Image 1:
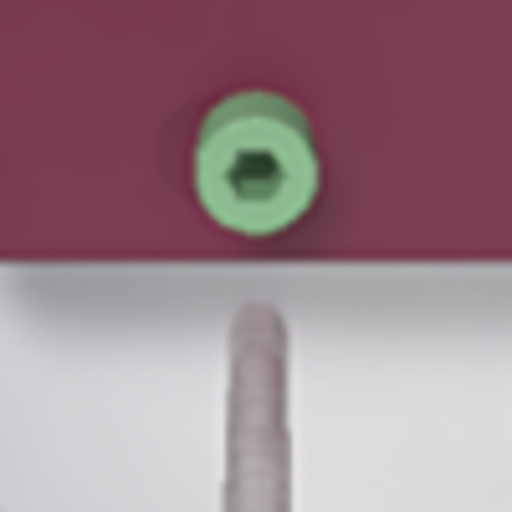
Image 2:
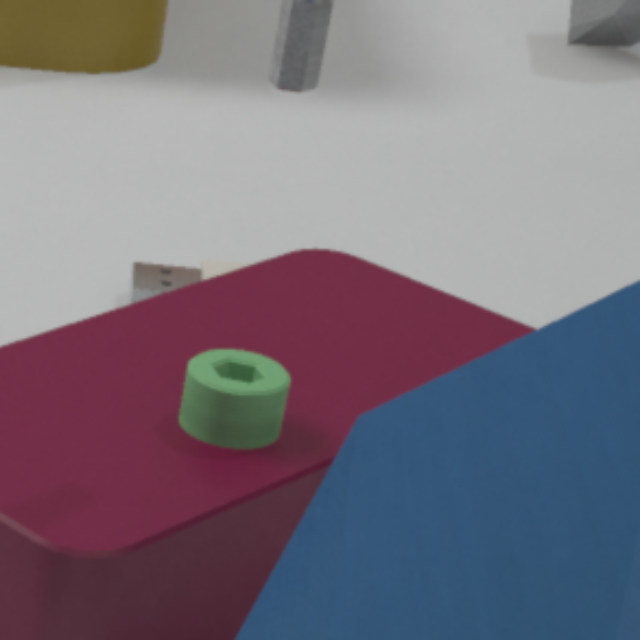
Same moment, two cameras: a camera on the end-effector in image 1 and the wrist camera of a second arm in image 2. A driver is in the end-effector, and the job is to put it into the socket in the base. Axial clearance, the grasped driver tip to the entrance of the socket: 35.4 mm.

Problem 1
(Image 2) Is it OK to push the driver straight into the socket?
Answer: Yes. It's lined up and straight, so push it straight in.
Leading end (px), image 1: [258, 328]
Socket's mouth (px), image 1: [256, 178]
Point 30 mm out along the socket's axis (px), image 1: [256, 303]
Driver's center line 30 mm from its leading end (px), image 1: [257, 492]
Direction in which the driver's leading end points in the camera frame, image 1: [0.00, -0.60, 0.80]
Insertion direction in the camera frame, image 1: [0.00, -0.60, 0.80]
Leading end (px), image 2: [292, 86]
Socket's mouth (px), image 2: [239, 369]
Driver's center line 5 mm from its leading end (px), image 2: [300, 42]
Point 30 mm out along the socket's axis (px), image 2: [283, 132]
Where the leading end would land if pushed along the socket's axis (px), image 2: [240, 369]
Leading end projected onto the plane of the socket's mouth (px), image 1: [258, 177]
